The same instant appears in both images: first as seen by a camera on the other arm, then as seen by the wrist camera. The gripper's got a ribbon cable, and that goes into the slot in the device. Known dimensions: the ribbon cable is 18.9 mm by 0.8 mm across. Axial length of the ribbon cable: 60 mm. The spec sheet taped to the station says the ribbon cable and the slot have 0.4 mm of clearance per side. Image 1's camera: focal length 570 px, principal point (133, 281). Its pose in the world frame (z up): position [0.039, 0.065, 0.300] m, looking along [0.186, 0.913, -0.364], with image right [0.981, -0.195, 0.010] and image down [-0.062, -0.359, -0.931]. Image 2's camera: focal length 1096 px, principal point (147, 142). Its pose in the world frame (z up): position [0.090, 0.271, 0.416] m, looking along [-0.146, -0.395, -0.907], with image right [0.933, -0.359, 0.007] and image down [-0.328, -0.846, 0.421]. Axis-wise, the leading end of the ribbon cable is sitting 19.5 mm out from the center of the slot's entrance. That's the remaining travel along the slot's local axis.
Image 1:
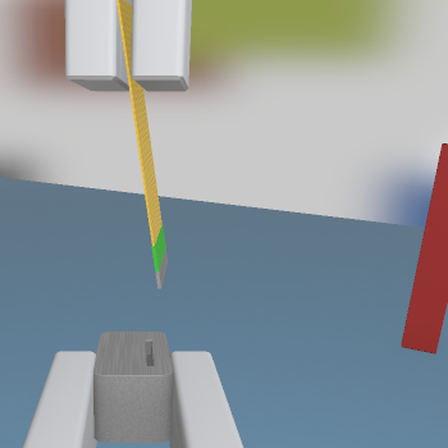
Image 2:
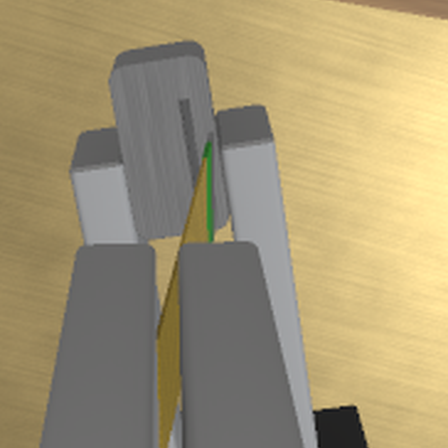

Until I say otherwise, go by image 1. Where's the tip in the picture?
(163, 274)
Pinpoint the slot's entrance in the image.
(149, 351)
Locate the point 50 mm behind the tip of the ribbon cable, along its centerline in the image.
(131, 52)
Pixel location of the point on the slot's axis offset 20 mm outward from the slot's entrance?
(149, 272)
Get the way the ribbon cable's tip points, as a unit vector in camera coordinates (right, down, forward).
[0.15, 0.93, 0.32]
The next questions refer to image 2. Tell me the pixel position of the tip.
(212, 183)
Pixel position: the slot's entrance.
(192, 151)
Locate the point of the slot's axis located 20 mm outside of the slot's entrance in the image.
(192, 184)
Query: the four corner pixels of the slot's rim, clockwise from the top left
(179, 101), (187, 99), (204, 200), (196, 202)
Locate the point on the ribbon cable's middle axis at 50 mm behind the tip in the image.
(170, 357)
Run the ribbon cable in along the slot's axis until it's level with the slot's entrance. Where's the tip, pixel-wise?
(209, 151)
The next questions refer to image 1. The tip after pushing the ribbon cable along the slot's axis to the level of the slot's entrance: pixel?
(162, 352)
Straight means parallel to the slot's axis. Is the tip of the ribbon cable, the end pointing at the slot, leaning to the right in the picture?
Yes
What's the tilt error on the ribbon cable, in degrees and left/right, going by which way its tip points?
8° right
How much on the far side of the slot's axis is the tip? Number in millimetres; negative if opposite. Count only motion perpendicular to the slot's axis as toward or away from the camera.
-0.4
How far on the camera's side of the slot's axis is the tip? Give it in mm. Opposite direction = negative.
0.4
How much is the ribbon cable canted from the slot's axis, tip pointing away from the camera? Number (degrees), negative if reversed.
8
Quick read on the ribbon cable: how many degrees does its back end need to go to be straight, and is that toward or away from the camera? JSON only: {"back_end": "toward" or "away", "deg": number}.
{"back_end": "away", "deg": 8}
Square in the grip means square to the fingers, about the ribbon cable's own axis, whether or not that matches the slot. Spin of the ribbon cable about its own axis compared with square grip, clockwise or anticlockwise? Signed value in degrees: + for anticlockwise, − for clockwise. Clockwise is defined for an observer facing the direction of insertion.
1
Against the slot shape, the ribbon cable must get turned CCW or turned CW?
CCW
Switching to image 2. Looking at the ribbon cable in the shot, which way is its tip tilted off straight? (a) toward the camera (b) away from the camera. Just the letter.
a
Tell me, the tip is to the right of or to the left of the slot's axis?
Right
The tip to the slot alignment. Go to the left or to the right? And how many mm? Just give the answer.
Left, 3.2 mm
